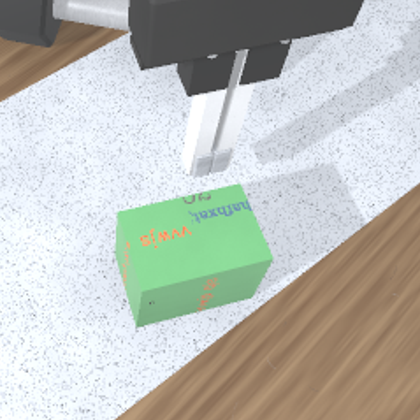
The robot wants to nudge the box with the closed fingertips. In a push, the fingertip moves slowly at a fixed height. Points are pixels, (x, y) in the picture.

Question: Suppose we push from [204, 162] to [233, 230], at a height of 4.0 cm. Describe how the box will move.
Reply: It slides, and turns clockwise by about 30° (seen from above).
